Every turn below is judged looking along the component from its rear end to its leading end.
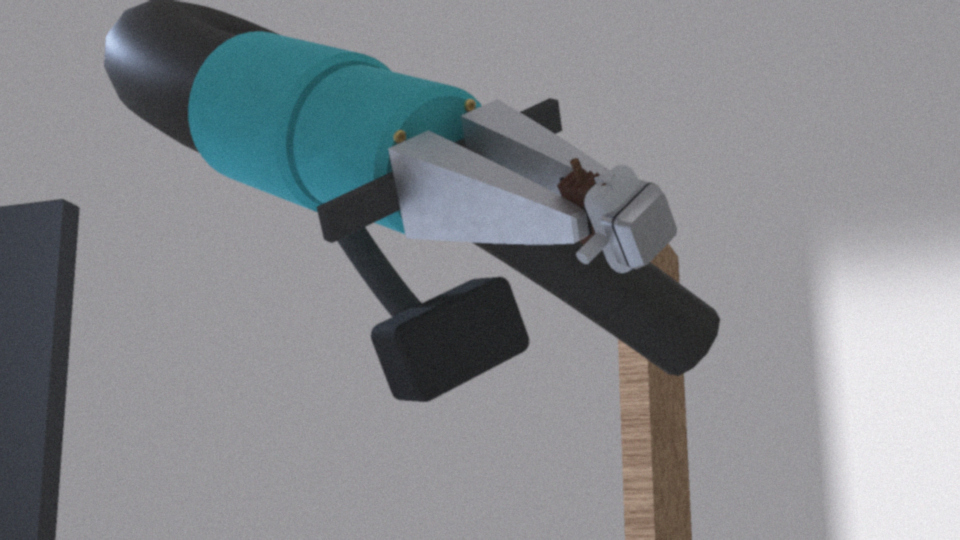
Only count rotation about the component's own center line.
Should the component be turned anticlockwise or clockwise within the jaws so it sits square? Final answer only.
anticlockwise

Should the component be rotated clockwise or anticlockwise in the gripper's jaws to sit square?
anticlockwise
